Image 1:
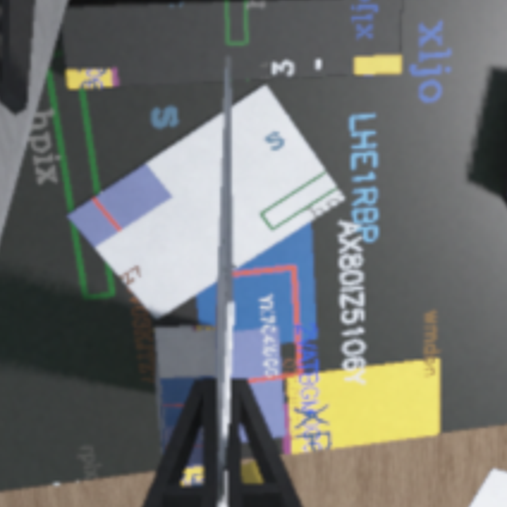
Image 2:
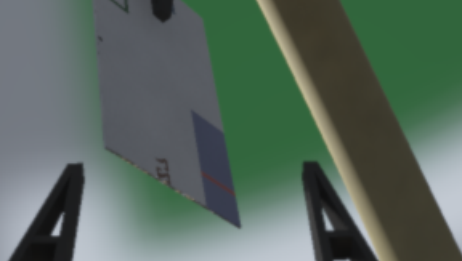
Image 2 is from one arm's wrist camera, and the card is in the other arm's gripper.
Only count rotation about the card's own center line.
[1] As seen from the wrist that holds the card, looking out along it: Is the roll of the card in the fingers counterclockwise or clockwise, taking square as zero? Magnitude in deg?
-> clockwise, 3°
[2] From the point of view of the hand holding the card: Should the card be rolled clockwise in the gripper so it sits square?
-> no
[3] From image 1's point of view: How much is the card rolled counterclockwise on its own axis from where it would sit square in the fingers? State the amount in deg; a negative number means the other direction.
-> -3
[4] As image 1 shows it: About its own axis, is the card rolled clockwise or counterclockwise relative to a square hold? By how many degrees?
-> clockwise, 3°
